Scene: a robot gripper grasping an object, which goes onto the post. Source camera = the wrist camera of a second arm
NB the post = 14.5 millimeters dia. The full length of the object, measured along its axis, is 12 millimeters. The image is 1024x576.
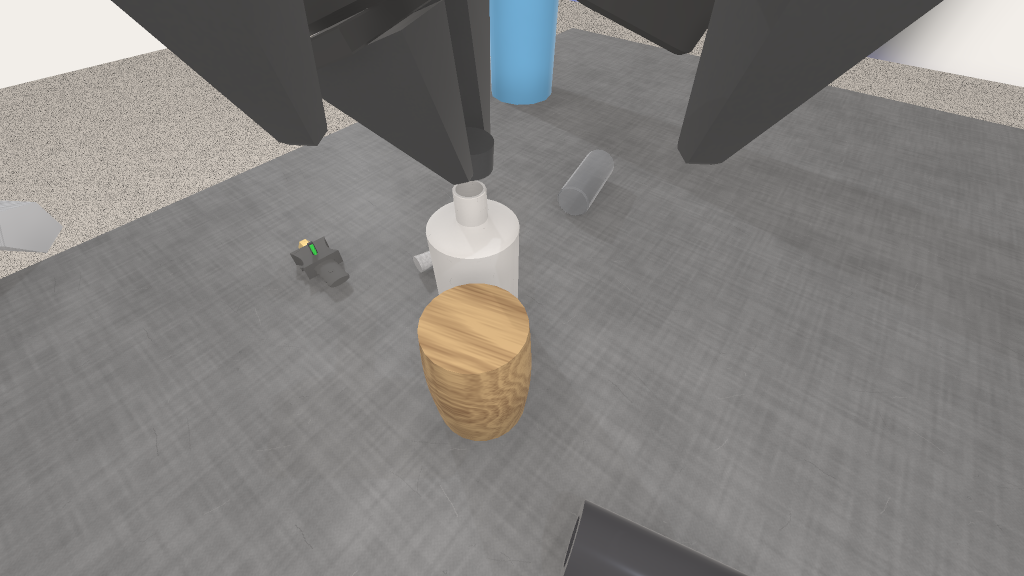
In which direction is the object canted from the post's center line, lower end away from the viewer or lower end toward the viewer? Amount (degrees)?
away, 5 degrees
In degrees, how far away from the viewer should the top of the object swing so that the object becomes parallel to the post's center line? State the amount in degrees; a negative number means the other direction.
5
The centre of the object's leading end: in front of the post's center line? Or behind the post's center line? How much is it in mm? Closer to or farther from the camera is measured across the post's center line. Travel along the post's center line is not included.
behind, 2.9 mm
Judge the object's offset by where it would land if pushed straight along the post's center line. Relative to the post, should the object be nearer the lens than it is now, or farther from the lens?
Nearer
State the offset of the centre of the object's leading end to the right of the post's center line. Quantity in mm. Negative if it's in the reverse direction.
1.1
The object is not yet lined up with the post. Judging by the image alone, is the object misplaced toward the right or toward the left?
Toward the right
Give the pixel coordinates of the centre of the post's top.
(469, 188)
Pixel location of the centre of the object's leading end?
(470, 166)
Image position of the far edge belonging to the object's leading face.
(468, 153)
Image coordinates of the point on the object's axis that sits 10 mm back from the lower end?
(469, 145)
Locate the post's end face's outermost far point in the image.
(468, 179)
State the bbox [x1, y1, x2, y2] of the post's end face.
[452, 179, 486, 198]
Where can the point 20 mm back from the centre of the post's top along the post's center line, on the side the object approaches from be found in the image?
(465, 144)
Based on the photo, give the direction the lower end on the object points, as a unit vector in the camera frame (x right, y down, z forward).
[-0.07, 0.61, 0.79]
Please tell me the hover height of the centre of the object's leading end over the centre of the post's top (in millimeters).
8.5 mm
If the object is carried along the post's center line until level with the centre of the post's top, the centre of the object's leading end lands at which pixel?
(471, 184)
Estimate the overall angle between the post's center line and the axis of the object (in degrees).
6 degrees
